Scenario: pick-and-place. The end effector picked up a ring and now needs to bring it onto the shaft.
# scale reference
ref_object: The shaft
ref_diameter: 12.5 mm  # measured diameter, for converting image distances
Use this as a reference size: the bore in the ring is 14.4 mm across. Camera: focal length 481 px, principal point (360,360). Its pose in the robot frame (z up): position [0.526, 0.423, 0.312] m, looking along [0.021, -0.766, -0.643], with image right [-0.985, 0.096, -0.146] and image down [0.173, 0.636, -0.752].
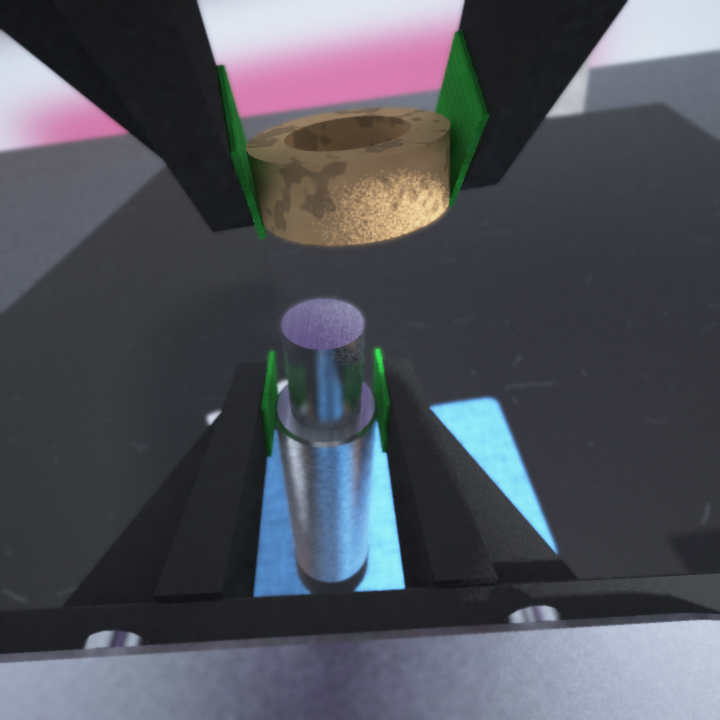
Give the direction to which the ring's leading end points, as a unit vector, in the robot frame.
[0.05, 0.03, -1.00]

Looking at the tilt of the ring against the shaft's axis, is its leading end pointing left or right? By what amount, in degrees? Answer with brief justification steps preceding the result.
Leading end at (355,206)
10 mm back along its center line: (345,119)
If it were straight, that would be at (356,120)
The difference has a component of 10.7 px left
At about 8.98 px/mm, that's 10.7 / 8.98 = 1.2 mm
Its rear end leans asin(1.2 / 10) = 7° that way, so its leading end points right
Answer: right, 7°

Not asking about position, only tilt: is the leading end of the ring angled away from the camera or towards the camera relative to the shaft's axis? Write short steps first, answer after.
If it were straight, the ring would be seen about 65° from end-on
It's seen about 69° from end-on
Its rear end leans 69 - 65 = 4° away from the camera, so its leading end points towards the camera
Answer: towards

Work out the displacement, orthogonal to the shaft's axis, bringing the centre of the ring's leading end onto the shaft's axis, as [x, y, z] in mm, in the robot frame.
[4.5, -0.4, 0.8]

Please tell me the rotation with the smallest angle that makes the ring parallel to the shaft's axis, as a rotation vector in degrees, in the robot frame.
[-4, -7, 0]

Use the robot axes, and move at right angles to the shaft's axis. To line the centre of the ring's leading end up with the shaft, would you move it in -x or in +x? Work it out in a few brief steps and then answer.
Move right ≈ -4.6 mm, along [-0.98, 0.05, -0.17]
Move away from the camera ≈ 0.2 mm, along [-0.06, -1.00, 0.04]
x: -4.6 × -0.98 + 0.2 × -0.06 = 4.5 mm
Answer: +x
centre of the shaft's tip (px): (323,322)
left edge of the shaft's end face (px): (281,322)
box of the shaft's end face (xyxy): [281, 298, 364, 349]
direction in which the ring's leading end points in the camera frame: [0.10, 0.78, 0.62]
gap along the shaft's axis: 18.4 mm
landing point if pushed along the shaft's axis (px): (353,322)
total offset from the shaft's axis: 4.6 mm
